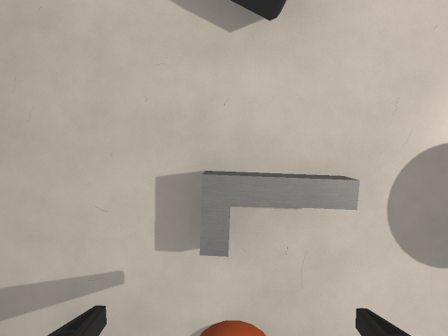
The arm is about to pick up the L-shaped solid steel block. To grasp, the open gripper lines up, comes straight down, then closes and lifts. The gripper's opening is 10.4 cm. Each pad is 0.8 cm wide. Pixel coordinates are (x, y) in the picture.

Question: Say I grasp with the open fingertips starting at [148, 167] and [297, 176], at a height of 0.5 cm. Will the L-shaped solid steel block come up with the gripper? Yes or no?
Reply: No
